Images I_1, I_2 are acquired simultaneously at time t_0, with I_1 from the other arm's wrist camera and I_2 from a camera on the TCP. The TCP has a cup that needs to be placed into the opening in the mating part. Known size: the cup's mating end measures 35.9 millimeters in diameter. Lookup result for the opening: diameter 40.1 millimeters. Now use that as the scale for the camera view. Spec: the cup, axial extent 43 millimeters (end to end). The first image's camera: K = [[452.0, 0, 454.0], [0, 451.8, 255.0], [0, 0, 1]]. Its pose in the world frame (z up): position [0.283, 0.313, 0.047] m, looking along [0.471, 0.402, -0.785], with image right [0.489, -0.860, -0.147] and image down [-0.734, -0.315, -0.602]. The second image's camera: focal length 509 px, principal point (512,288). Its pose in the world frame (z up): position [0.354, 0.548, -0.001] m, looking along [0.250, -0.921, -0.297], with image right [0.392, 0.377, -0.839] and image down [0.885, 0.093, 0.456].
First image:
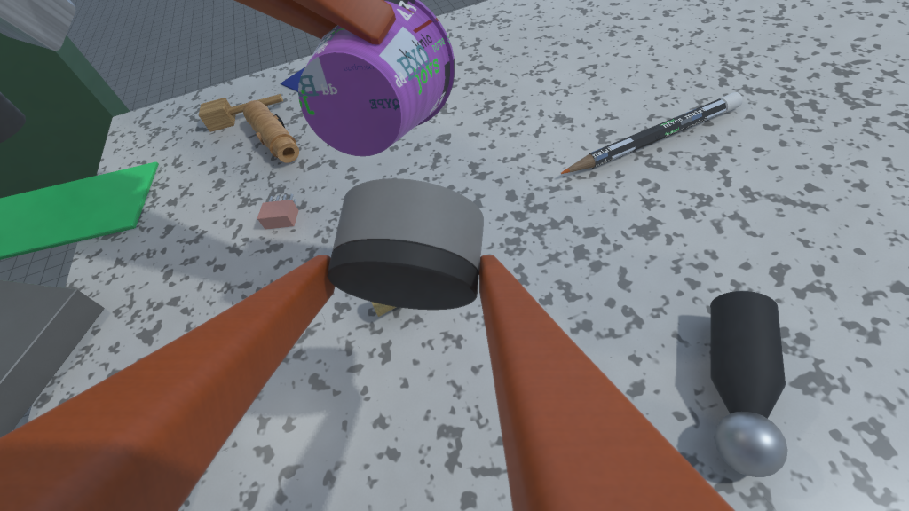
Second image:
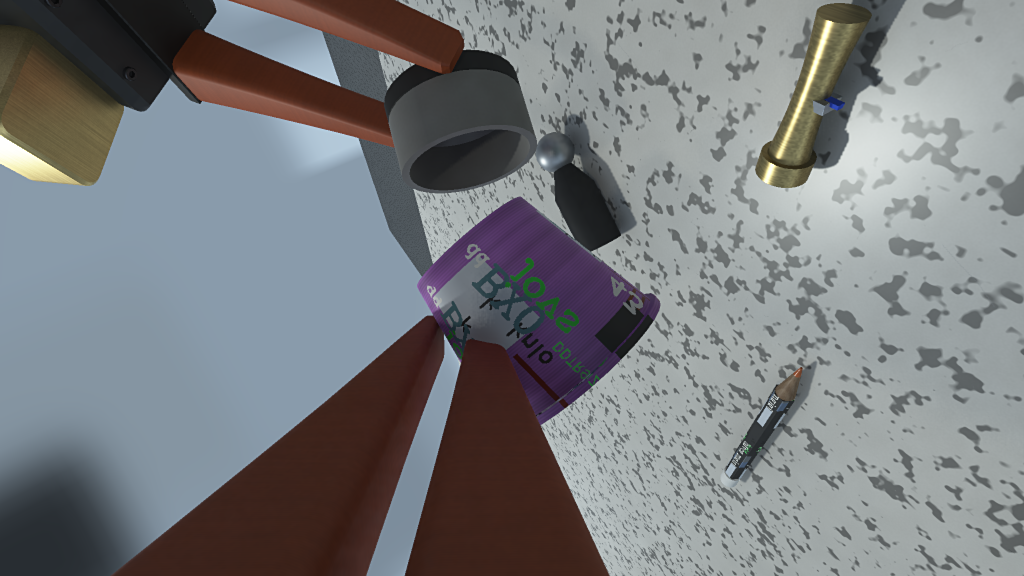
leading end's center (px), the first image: (349,108)
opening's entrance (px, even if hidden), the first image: (414,215)
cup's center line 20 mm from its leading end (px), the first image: (369,85)
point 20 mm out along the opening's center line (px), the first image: (422,162)
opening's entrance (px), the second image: (470,162)
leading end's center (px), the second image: (470,243)
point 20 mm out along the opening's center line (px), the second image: (486,219)
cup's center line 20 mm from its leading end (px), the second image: (519,300)
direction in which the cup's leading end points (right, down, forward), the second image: [-0.65, -0.76, 0.01]
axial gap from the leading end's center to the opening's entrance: 33.3 mm
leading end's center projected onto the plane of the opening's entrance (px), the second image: (439,129)
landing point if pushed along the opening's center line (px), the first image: (328,196)

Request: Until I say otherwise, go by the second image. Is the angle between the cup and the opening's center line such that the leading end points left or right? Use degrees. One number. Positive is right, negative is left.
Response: -25.4

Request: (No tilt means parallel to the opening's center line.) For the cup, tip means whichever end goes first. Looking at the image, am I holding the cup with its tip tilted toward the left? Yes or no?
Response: Yes

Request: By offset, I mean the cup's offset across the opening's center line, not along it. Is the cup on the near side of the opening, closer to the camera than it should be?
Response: Yes

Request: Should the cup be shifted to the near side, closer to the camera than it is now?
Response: No

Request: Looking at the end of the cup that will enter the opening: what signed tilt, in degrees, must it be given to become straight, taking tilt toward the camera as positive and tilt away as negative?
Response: -8.5°

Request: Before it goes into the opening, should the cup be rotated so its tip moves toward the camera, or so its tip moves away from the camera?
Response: It should be rotated so its tip moves away from the camera.
